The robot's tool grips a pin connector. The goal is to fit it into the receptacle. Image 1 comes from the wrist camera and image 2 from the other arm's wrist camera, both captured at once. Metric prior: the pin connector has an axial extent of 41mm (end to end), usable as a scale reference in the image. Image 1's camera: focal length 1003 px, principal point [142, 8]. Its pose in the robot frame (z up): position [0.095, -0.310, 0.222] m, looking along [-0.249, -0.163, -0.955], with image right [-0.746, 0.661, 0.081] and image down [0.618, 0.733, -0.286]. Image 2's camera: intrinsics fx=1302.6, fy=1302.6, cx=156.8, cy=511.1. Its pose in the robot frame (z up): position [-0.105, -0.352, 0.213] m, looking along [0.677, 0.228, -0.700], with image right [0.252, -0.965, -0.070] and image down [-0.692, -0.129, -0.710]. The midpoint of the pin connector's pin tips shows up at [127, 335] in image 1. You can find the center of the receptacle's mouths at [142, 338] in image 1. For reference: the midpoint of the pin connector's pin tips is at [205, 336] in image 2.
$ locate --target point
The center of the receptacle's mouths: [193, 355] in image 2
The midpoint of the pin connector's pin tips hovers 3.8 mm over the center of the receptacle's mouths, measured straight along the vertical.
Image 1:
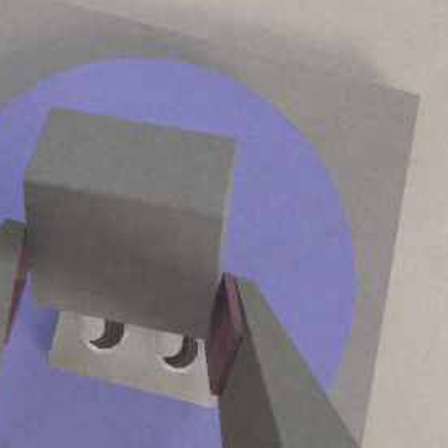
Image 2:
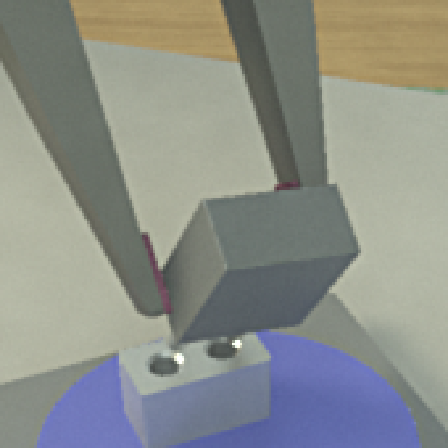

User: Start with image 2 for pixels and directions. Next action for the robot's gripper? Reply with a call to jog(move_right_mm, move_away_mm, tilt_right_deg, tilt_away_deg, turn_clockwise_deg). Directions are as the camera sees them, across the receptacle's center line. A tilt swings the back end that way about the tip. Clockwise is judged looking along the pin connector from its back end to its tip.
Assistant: jog(-2.4, -0.9, -19, 27, 0)
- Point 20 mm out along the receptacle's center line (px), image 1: [154, 342]
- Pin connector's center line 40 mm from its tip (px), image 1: [132, 163]
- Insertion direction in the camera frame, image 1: [-0.08, 0.29, 0.95]
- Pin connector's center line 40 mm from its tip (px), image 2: [280, 229]
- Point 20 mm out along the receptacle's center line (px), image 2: [188, 268]
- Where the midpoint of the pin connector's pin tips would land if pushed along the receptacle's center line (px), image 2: [206, 352]
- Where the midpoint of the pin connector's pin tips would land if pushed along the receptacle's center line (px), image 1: [126, 334]
